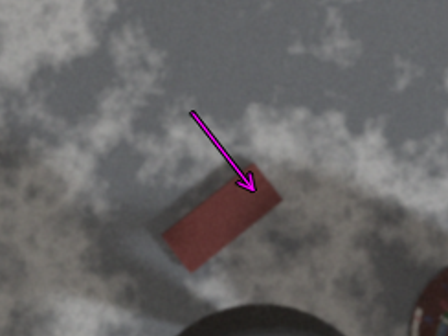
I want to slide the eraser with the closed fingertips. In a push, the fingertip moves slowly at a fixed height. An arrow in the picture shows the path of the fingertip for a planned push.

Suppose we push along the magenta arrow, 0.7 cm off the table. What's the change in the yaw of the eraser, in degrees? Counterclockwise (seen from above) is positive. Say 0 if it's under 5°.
-23

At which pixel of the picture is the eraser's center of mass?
(222, 217)

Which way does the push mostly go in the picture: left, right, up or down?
down

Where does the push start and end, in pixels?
From (192, 113) to (253, 189)
